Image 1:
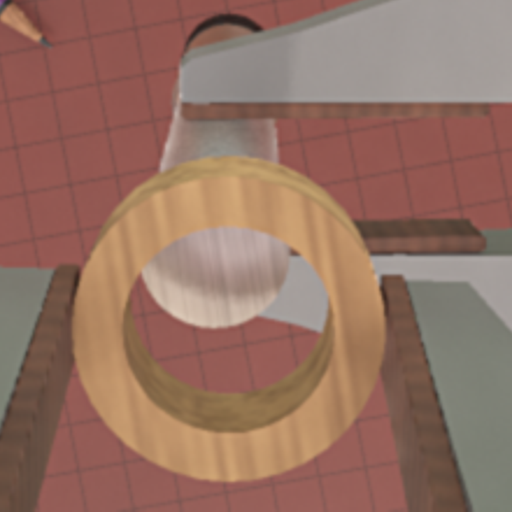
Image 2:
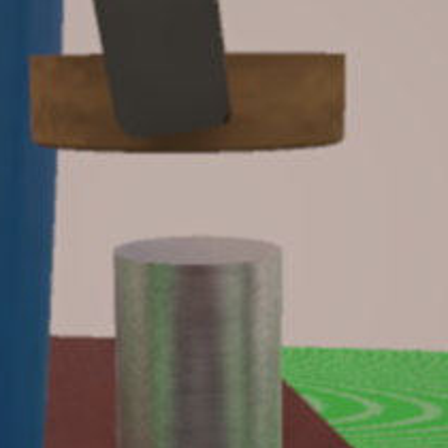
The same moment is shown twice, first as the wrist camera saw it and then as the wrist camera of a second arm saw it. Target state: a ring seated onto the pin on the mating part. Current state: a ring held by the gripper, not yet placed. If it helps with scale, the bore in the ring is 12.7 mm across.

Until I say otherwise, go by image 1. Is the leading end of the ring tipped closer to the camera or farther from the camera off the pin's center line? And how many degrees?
0°
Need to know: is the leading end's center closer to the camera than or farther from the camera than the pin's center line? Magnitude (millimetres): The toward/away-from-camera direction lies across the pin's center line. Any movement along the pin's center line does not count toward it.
0.5 mm farther
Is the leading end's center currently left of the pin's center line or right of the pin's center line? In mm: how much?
1.2 mm right
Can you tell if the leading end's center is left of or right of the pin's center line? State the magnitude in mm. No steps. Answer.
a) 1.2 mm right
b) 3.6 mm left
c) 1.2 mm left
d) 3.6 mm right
a
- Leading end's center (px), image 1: [229, 298]
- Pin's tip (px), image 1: [214, 254]
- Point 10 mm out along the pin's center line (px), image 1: [210, 309]
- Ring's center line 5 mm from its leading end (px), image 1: [228, 329]
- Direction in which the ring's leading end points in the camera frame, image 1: [0.01, -0.08, 1.00]
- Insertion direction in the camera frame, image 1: [0.01, -0.08, 1.00]
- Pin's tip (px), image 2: [197, 249]
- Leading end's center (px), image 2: [188, 141]
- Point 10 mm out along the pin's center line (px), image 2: [196, 87]
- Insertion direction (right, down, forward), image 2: [0.01, 0.99, 0.15]
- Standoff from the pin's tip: 6.8 mm
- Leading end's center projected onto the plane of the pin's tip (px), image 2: [189, 252]
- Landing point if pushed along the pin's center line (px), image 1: [230, 261]
